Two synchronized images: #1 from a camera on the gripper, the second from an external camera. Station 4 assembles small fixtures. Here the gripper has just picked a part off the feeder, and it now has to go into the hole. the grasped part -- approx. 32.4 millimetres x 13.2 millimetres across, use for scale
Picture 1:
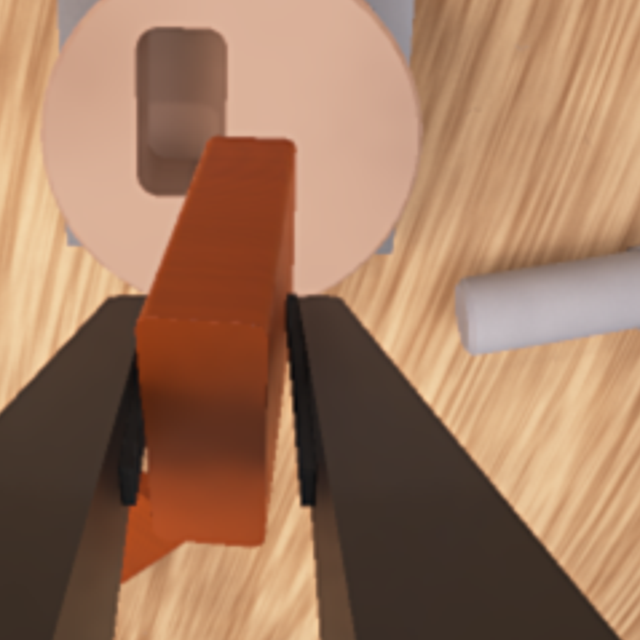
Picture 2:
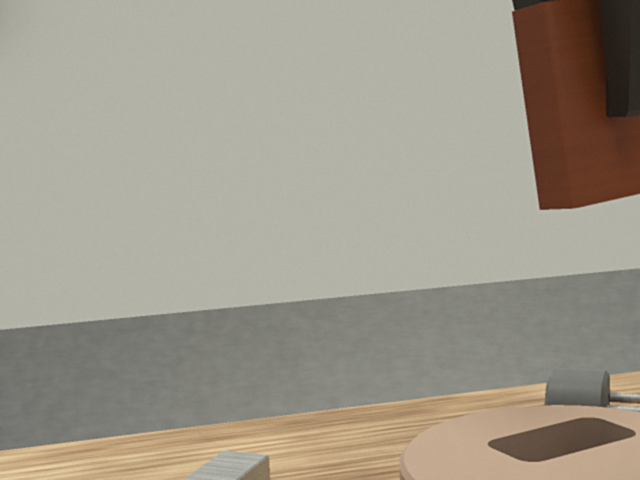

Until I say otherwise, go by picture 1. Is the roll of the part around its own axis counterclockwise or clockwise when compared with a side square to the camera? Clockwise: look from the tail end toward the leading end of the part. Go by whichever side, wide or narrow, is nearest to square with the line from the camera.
counterclockwise
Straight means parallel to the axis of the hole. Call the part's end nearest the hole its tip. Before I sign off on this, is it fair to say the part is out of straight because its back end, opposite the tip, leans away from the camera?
Yes
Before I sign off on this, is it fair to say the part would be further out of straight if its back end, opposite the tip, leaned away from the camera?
Yes
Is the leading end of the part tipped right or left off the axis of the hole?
right
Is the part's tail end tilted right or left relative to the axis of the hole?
left
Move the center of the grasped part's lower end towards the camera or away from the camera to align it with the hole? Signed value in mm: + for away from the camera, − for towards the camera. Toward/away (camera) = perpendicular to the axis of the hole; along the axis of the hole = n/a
+1.9
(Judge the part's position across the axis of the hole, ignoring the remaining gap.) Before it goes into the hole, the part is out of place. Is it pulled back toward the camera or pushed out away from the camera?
Pulled back
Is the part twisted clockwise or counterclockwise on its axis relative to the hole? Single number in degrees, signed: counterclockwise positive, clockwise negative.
+2
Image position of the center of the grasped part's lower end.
[251, 235]
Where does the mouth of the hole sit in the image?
[181, 114]
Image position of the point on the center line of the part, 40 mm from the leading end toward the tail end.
[214, 401]
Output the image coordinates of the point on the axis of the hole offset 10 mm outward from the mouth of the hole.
[178, 128]
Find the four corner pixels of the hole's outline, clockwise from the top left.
[135, 26], [228, 28], [224, 198], [137, 196]
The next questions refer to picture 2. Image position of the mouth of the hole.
[562, 438]
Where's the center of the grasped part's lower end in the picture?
[604, 198]
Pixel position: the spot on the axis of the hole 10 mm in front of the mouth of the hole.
[562, 401]
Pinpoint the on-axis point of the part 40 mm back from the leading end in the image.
[582, 33]
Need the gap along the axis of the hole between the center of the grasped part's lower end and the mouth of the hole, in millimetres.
65.0 mm
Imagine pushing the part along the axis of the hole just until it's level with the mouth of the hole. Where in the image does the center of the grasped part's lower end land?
[604, 453]
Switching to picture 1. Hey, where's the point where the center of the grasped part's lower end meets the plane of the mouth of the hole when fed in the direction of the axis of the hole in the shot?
[248, 113]
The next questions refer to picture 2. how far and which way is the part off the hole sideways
10.6 mm right
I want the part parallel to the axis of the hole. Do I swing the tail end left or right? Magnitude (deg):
right, 7 deg
